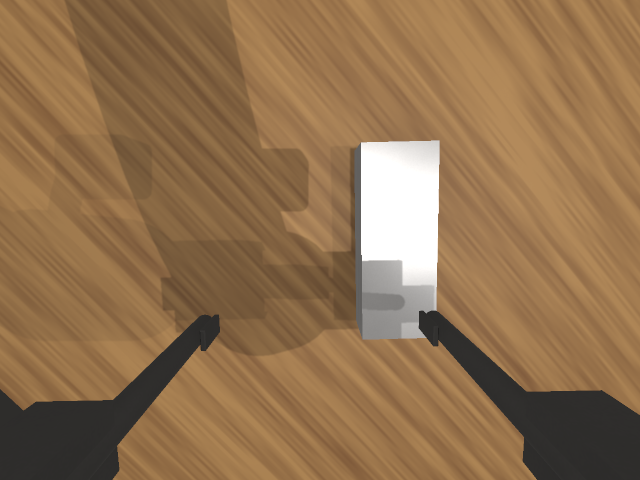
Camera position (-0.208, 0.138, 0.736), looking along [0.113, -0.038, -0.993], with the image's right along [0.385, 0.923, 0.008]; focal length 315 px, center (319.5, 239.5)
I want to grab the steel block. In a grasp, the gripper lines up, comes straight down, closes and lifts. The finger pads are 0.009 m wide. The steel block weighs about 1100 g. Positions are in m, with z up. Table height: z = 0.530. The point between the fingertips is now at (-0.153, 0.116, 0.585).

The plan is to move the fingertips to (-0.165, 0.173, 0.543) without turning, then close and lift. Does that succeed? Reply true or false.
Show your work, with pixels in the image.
Open fingertips: (315, 245) and (476, 242)
Their height above the table: 0.013 m
Way in: clear.
The fingers overlap it by 0.017 m from their tips.
Width at the pads: 0.042 m
Once gripped, the pads press on it head-on.
Weight: about 1100 g
Center of mass: (393, 240), 0.003 m horizontally from the middle of where it's gripped
The pads can hold that.
Answer: true

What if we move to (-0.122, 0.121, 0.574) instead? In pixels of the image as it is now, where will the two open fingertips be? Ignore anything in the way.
(258, 362) and (440, 359)

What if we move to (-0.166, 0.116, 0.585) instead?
(208, 299) and (409, 296)
